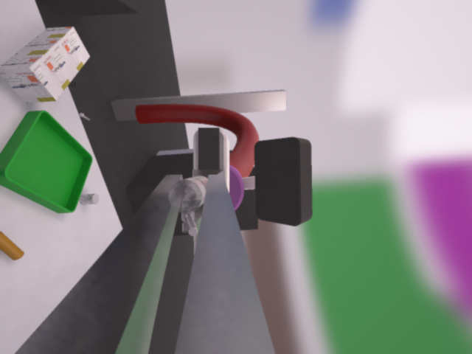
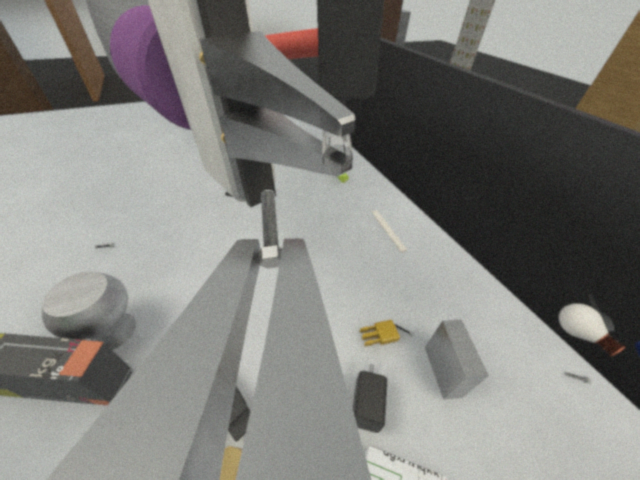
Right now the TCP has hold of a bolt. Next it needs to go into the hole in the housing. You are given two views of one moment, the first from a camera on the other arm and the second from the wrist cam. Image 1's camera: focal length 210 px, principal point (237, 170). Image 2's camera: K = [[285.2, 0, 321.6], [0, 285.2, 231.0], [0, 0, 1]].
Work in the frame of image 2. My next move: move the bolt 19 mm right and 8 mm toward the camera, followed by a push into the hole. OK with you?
No. Swing the bolt's back end 11 deg left and 18 deg toward the camera, pivoting on its tip. Then make that move, and guide it straight in.
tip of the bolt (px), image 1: (193, 231)
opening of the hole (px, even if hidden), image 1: (200, 187)
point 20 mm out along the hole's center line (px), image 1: (207, 183)
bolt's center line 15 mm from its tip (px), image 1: (189, 219)
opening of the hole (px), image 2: (337, 159)
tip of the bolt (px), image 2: (267, 193)
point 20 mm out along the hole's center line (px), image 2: (340, 197)
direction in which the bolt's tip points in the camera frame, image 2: [-0.14, -0.87, 0.47]
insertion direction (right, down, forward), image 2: [0.01, -0.67, 0.75]
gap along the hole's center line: 11 mm
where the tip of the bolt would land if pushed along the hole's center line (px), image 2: (272, 174)
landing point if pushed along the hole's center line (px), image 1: (187, 240)
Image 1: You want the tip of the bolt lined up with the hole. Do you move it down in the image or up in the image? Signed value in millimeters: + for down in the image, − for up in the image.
-20
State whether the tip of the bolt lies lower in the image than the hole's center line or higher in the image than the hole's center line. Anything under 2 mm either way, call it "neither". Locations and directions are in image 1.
lower
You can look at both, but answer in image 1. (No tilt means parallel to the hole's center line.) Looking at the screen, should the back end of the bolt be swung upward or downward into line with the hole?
downward
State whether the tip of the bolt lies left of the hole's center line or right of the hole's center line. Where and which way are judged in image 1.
left
